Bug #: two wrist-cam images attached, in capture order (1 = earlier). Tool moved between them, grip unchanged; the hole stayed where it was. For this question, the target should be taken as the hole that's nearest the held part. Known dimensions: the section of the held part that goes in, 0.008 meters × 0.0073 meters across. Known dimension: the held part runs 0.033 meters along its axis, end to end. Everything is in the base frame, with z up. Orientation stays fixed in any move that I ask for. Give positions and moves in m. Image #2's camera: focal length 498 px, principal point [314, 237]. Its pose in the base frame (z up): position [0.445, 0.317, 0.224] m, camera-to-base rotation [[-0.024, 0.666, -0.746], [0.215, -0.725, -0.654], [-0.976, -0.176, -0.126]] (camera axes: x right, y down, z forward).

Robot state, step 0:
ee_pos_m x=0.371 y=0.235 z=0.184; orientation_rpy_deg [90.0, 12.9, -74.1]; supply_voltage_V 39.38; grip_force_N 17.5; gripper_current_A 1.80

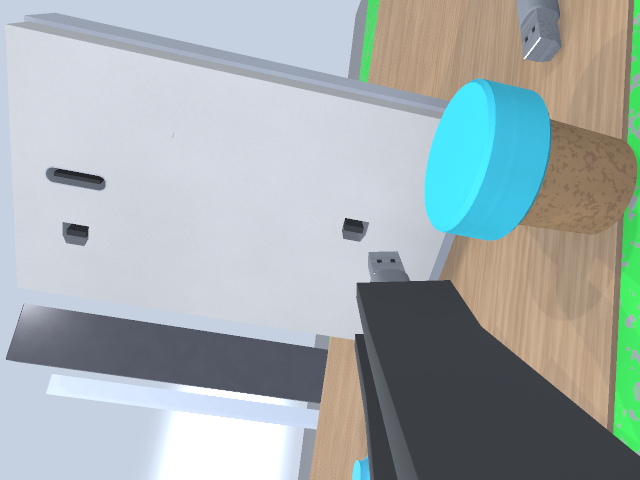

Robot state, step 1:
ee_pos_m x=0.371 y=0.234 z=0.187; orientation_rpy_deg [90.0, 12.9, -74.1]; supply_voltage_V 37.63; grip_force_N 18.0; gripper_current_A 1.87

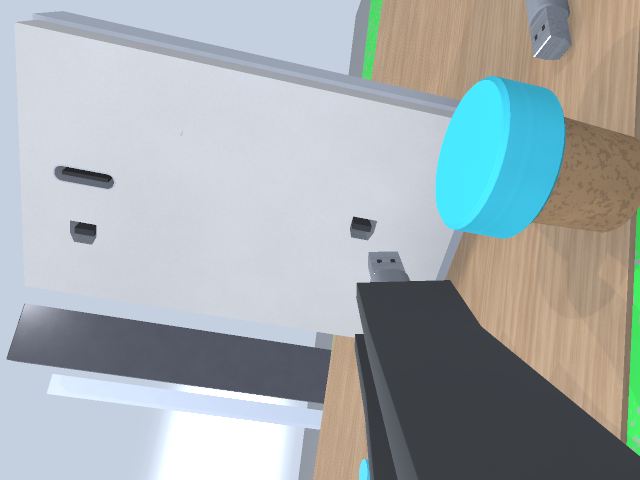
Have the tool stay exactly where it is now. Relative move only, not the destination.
x=0.000 y=0.000 z=0.000

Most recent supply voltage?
37.63 V
